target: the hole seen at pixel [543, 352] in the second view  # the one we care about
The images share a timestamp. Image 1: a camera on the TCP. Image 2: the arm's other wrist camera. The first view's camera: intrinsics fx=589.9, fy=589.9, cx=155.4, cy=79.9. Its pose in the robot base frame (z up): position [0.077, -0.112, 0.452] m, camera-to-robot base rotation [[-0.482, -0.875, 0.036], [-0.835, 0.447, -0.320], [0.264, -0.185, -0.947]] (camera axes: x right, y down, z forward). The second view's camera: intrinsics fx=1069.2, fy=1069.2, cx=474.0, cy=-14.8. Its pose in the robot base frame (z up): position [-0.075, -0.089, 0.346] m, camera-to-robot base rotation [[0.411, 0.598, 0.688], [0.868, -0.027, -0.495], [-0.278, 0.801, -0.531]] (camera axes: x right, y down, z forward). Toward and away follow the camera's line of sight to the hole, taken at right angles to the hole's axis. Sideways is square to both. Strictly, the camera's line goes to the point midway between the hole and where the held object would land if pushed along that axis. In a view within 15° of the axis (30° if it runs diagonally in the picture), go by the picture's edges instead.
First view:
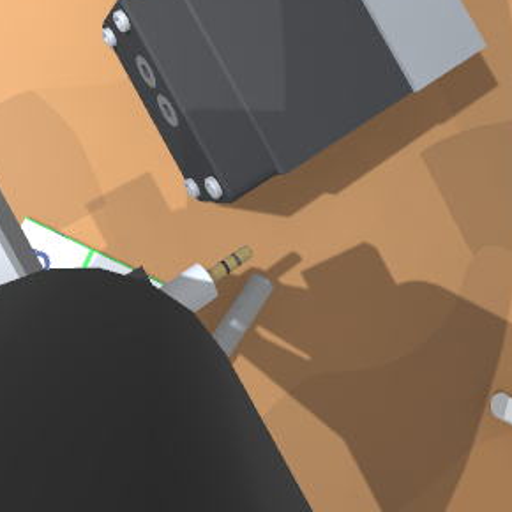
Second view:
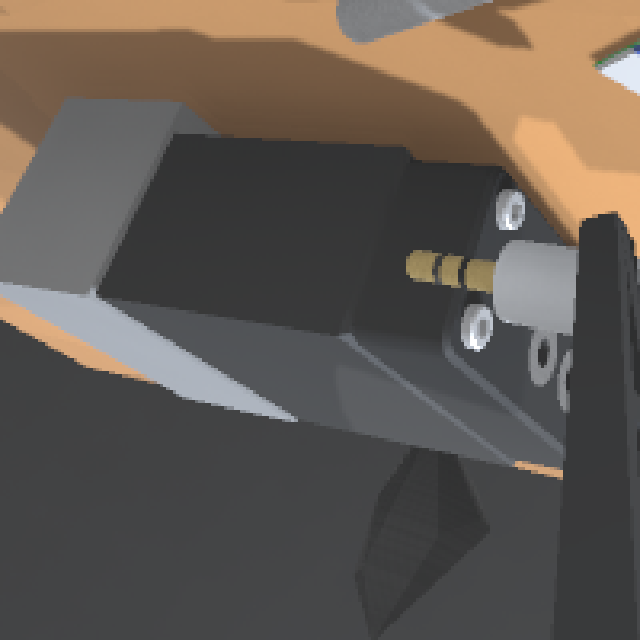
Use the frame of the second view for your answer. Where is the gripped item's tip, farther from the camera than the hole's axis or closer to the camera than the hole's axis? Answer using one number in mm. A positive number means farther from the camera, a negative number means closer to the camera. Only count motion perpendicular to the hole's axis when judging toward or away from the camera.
-41.0
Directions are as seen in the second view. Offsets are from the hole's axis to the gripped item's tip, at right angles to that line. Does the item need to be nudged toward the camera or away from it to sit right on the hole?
Away from it
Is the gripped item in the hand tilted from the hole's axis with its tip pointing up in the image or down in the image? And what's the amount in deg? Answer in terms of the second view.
up, 2°
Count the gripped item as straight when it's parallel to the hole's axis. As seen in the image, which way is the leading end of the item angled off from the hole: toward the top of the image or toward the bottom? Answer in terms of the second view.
top
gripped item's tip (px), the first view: [249, 250]
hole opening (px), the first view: [167, 110]
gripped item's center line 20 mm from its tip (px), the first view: [186, 293]
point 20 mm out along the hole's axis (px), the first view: [103, 146]
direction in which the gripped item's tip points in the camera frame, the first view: [0.83, -0.43, 0.36]
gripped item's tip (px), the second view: [411, 263]
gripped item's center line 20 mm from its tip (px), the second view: [558, 288]
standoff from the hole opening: 0.2 mm
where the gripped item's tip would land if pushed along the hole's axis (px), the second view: [410, 263]
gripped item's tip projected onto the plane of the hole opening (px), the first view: [250, 249]
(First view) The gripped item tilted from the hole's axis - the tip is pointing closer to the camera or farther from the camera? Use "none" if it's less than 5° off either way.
none
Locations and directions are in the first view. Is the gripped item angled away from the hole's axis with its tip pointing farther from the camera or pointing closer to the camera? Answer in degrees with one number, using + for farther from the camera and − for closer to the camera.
2
